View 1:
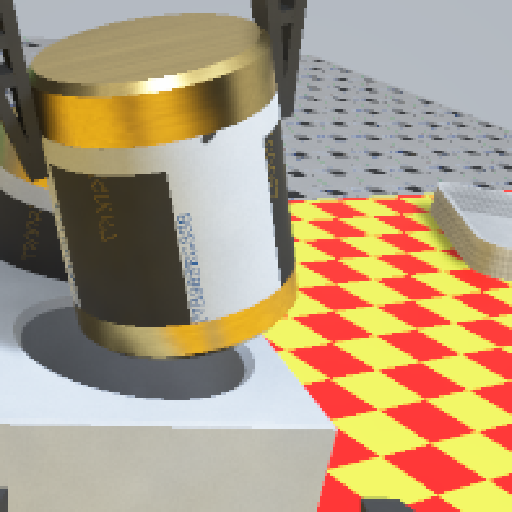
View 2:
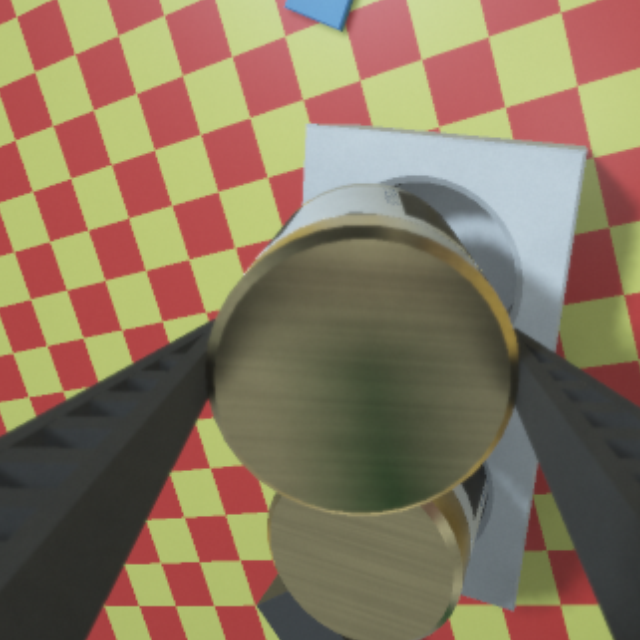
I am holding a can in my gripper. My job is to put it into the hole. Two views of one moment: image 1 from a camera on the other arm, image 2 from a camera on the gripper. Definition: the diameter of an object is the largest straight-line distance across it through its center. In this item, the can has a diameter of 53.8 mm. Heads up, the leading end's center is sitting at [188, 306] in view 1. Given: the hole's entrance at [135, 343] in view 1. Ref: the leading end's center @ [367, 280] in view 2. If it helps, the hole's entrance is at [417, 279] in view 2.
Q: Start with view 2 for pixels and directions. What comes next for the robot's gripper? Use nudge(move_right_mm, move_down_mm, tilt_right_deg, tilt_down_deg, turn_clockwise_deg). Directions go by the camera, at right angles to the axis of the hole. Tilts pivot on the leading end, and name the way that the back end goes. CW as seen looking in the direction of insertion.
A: nudge(11.4, 1.5, -19, -1, 0)
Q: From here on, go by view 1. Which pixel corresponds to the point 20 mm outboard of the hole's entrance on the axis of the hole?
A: [149, 266]
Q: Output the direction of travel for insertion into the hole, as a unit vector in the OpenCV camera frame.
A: [-0.19, 0.90, 0.39]
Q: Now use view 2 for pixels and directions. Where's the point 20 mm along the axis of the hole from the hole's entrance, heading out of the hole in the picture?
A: [396, 298]
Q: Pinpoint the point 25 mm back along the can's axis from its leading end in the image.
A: [366, 309]
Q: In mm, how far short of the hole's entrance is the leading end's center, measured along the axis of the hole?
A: 10.5 mm
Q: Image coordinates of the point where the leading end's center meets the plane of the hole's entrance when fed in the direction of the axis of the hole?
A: [379, 271]
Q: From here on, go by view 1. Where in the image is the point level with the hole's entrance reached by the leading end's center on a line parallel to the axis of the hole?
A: [181, 345]
